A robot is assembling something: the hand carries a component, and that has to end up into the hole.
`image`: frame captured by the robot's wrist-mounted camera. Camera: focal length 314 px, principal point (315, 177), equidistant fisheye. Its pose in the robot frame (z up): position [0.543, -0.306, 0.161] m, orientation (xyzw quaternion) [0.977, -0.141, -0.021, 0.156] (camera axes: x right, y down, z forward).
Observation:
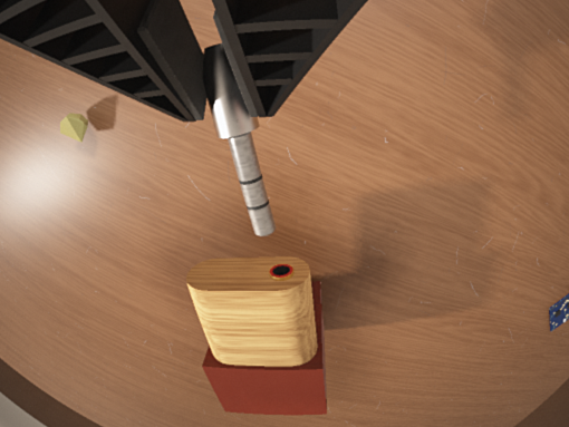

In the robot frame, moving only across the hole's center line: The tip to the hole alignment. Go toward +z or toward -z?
-z
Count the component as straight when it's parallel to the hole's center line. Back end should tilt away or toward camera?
away
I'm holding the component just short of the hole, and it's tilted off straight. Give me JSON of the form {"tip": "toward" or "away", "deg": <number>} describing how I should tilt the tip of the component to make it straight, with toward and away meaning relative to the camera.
{"tip": "toward", "deg": 2}
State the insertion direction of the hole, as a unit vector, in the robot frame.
[-0.22, -0.98, 0.00]
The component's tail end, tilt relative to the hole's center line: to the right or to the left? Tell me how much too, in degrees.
7 deg left
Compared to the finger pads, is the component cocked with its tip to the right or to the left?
Right
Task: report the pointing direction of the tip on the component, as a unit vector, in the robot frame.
[-0.10, -0.99, -0.06]
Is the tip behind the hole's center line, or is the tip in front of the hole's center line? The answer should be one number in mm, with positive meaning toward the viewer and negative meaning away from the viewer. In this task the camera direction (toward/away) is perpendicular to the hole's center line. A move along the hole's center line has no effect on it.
17.8
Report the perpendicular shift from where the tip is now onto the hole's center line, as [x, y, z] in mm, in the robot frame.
[-0.3, 0.1, -18.0]
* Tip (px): (266, 232)
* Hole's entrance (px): (281, 270)
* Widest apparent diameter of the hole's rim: 18 px
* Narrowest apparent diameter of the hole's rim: 10 px
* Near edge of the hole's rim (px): (282, 275)
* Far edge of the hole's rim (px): (280, 265)
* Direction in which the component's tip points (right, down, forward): [0.18, 0.92, 0.36]
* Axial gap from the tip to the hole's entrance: 26.0 mm
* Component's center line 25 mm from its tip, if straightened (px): (254, 146)
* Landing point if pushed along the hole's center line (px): (277, 301)
